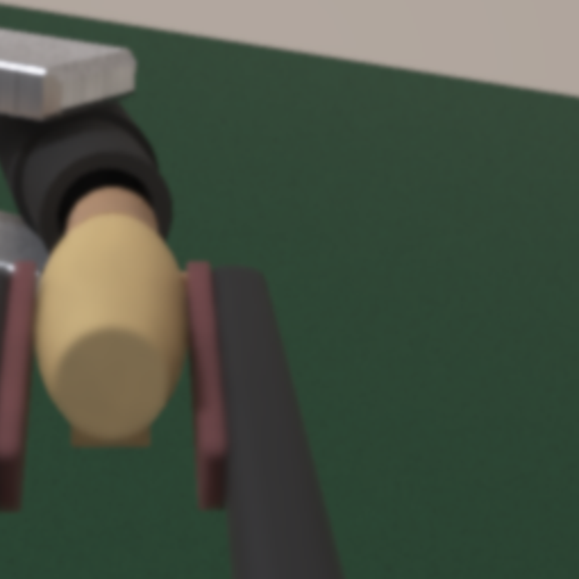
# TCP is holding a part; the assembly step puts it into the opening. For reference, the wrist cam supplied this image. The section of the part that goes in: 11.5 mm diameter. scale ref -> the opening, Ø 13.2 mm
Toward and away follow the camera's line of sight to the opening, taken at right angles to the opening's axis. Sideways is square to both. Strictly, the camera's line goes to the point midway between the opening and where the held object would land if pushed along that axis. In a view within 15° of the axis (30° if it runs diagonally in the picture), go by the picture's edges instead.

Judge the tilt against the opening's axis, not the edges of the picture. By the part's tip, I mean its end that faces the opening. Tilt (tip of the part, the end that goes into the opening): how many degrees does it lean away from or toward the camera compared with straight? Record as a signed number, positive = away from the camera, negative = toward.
11°
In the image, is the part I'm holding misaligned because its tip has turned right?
Yes
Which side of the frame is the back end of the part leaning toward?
Left
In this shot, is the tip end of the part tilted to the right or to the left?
It's tilted to the right.
